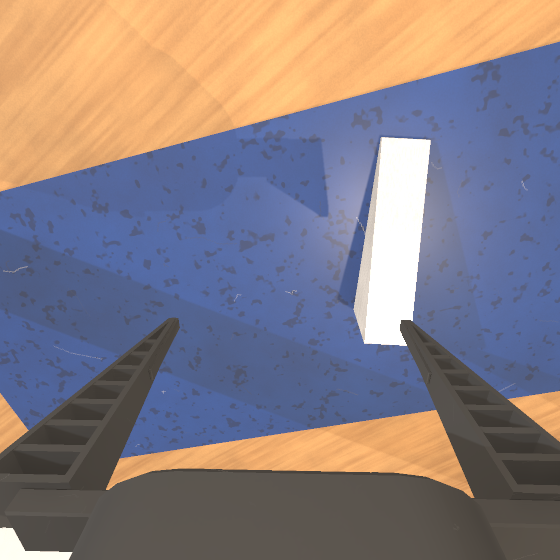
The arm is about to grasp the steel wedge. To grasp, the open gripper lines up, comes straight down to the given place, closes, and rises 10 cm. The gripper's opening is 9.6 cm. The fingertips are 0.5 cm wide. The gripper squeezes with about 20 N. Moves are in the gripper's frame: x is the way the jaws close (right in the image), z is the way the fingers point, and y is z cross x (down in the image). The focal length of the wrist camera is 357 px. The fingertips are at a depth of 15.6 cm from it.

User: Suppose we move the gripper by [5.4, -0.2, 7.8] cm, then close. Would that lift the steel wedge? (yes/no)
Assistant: yes

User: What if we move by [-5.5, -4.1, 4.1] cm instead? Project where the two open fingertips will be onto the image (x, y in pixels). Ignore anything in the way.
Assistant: [82, 205] and [275, 206]

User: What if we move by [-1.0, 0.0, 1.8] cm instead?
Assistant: [169, 302] and [368, 303]
